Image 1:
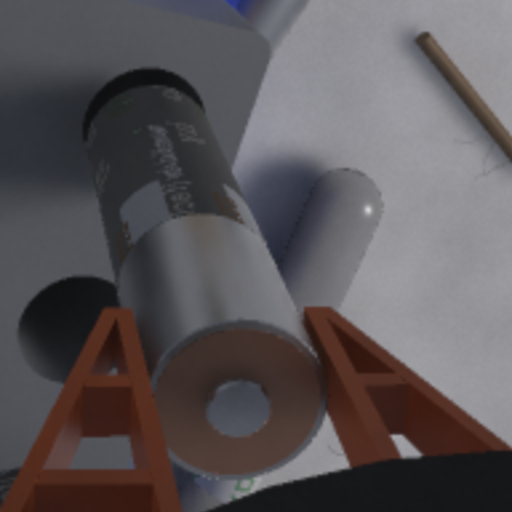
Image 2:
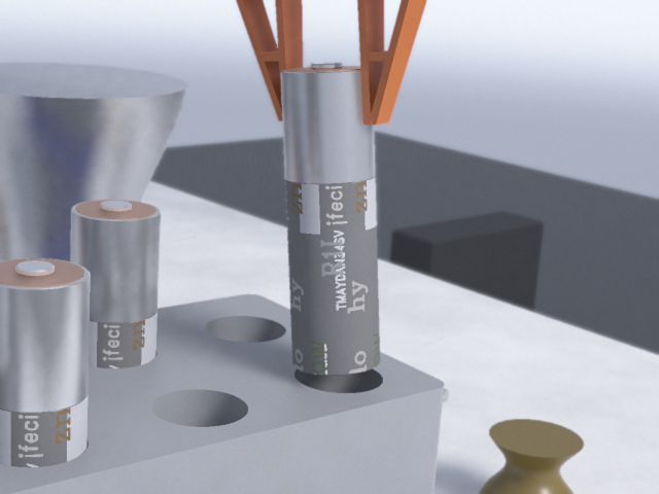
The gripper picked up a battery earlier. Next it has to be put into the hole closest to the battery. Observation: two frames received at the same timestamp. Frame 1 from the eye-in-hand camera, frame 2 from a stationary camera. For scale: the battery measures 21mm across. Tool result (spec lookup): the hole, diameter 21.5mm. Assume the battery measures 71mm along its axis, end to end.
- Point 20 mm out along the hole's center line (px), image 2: [344, 297]
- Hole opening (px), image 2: [338, 376]
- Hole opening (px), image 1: [144, 127]
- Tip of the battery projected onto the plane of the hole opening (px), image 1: [143, 134]
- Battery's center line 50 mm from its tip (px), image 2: [329, 155]
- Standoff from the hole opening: 0.0037 m
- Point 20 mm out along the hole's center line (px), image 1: [177, 178]
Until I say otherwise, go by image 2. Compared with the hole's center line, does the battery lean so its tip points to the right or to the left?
Right
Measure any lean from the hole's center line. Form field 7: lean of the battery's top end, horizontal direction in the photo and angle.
Left, 6°
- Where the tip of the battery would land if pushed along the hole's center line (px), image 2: [335, 377]
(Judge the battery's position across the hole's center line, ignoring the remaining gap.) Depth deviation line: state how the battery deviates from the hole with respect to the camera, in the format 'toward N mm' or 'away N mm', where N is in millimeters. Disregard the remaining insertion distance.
toward 1.0 mm
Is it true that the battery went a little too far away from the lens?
No
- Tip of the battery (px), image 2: [336, 363]
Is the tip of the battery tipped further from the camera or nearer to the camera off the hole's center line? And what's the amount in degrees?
Nearer, 3°
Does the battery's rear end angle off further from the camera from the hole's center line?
Yes
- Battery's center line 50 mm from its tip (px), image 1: [204, 306]
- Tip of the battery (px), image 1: [149, 143]
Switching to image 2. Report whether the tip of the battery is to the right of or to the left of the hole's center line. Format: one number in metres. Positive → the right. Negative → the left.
-0.0008
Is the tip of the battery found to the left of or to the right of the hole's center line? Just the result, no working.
Left
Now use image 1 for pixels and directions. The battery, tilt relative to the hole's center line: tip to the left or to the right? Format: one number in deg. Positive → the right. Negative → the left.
+7
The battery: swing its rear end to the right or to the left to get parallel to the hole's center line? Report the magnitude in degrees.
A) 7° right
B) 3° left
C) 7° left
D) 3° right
A
